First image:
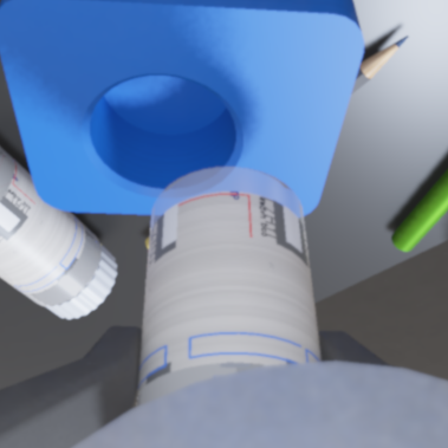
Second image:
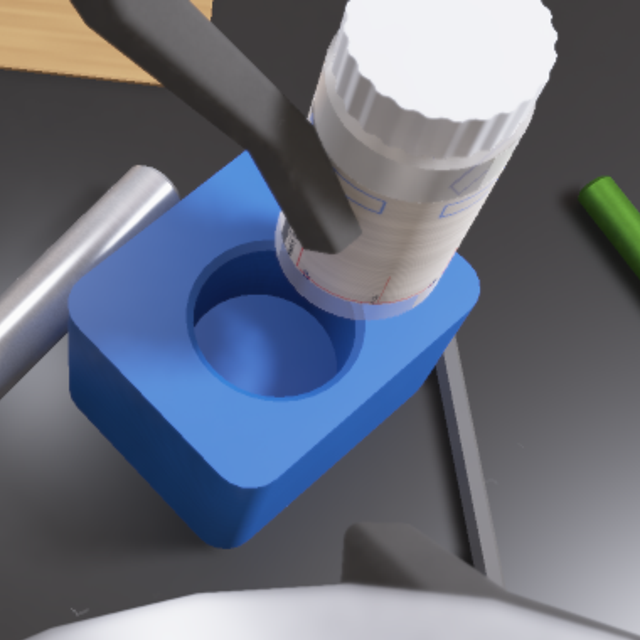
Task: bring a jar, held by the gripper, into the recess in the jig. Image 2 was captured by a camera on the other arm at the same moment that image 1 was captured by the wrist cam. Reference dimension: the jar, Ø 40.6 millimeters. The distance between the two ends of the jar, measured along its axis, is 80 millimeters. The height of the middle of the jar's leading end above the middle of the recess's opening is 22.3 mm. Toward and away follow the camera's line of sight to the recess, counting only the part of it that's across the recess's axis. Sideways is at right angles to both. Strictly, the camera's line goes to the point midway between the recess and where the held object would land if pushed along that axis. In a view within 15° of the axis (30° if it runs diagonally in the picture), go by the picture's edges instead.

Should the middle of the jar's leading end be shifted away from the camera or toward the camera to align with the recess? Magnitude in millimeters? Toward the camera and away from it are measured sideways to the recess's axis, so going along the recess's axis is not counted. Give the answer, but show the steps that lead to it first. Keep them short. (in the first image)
The first image: leading end at (227, 216), recess at (163, 142)
The second image: leading end at (358, 247), recess at (275, 318)
Let g be the gap along the axis, d the offset away from the first image's camera, and s the offset to the right in the first image
s ≈ 18.1 mm
In the first image it looks 17.9 mm out along the axis: 0.67 g + 0.74 d - 0.06 s = 17.9
In the second image it looks 22.2 mm out along the axis: 0.46 g - 0.42 d + 0.79 s = 22.2
Solving: g = 22.2 mm, d = 5.5 mm
Answer: toward, 5.5 mm
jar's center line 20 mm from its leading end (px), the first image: (228, 276)
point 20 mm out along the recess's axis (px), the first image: (159, 194)
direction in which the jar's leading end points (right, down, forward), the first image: [0.00, -0.81, 0.58]
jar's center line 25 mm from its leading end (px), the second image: (381, 192)
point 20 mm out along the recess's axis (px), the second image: (288, 282)
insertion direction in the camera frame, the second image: [-0.01, 0.37, 0.93]
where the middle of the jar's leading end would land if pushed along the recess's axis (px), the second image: (340, 290)
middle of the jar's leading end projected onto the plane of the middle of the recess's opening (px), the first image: (225, 158)
